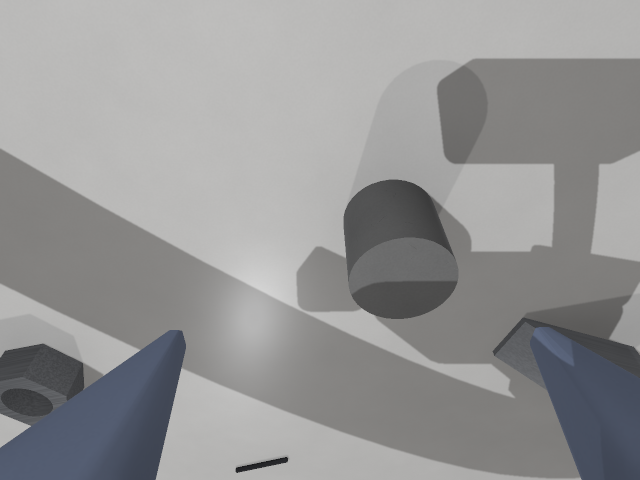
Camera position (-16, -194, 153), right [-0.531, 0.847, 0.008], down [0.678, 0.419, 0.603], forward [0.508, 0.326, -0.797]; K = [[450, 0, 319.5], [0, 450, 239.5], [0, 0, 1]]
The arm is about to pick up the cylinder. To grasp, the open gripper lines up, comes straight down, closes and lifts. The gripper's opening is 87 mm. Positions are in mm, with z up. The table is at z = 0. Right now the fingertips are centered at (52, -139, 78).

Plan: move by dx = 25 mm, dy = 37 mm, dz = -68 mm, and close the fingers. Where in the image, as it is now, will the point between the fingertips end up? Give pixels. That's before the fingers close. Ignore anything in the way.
(384, 276)

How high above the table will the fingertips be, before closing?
10 mm

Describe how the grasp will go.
It slips out as the fingers close.

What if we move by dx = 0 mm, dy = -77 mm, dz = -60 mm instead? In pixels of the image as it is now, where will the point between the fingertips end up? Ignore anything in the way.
(131, 91)

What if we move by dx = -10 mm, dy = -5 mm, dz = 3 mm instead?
(367, 316)

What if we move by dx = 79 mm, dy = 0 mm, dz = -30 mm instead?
(236, 392)

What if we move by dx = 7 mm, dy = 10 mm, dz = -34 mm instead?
(364, 277)
